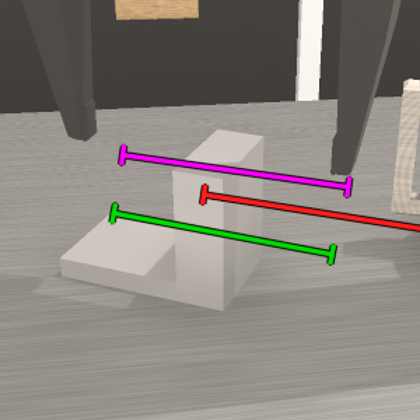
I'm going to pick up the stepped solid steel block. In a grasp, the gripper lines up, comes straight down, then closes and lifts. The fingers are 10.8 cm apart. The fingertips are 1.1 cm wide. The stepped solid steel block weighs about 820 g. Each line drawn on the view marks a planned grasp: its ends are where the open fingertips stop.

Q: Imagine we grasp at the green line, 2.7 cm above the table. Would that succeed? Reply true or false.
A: true
